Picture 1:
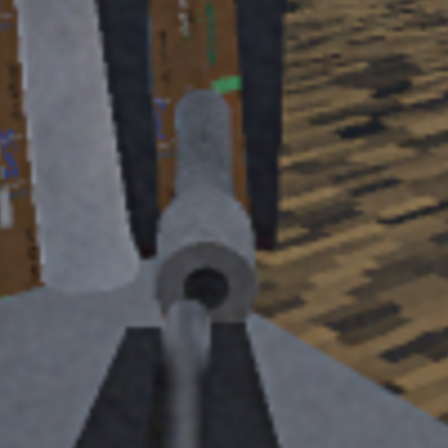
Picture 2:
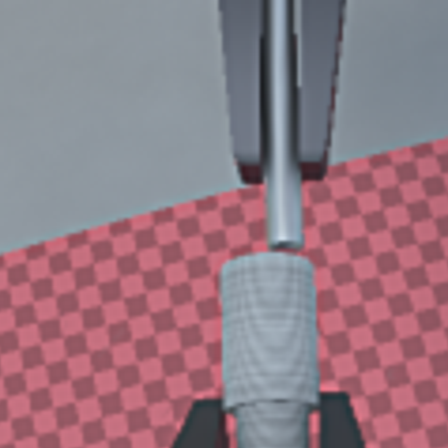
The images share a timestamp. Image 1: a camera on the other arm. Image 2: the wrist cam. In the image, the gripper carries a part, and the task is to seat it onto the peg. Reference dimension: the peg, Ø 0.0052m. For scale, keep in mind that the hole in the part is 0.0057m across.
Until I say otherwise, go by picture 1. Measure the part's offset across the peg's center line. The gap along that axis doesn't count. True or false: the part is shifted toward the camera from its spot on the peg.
True
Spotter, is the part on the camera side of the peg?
Yes
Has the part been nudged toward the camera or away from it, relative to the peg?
Toward it
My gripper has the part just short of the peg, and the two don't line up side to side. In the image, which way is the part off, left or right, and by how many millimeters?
Right, 2.3 mm
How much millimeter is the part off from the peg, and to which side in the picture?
2.3 mm to the right
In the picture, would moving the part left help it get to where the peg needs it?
Yes
